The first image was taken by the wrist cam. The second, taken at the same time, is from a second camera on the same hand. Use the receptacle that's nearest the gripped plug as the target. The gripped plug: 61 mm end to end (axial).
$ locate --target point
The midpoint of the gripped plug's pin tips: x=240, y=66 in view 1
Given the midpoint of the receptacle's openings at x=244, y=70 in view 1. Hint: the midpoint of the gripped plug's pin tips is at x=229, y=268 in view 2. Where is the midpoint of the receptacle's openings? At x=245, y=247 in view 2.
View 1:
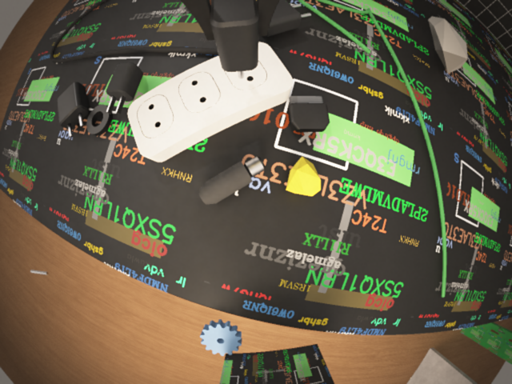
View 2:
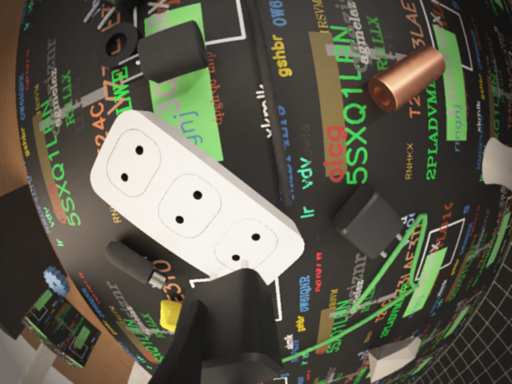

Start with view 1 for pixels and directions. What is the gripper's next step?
Twist the gripped plug 22 deg anticlockwise, as seen from its back end. Move the gripped plug 3.0 mm to the right and 8.7 mm away from the viewer. Then slide it straight in.
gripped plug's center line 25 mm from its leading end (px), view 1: x=238, y=44
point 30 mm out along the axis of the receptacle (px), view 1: x=243, y=47
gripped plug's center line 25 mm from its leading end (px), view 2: x=226, y=303
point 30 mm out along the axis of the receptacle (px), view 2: x=246, y=281
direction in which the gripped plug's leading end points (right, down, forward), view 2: [-0.04, -0.34, 0.94]
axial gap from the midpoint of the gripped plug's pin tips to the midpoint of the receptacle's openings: 17.8 mm
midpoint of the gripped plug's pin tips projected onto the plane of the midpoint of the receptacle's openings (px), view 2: x=230, y=250
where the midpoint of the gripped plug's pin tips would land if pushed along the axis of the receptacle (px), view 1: x=242, y=79
